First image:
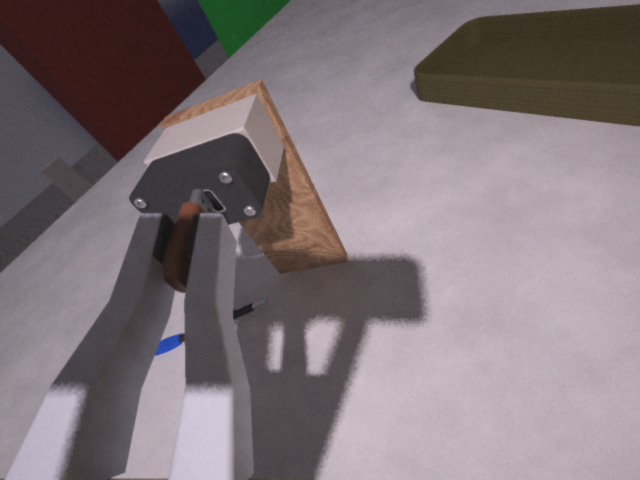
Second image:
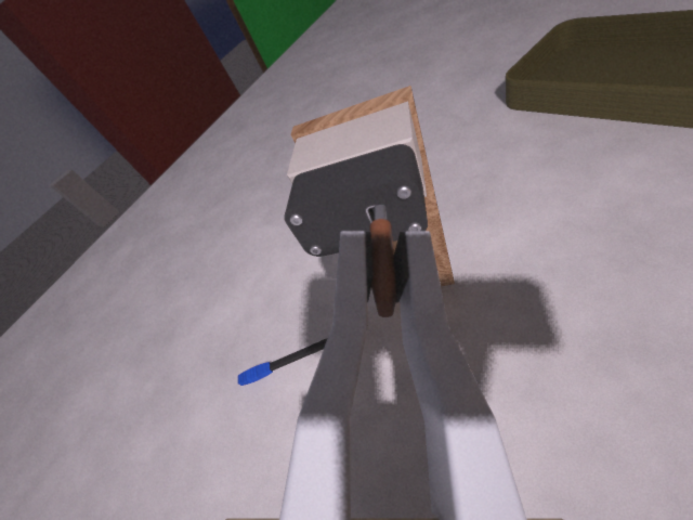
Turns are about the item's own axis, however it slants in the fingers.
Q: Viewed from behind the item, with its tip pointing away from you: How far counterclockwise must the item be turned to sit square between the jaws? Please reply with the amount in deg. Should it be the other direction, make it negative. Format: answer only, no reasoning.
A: -10
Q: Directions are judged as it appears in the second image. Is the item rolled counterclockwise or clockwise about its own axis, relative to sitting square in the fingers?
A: counterclockwise
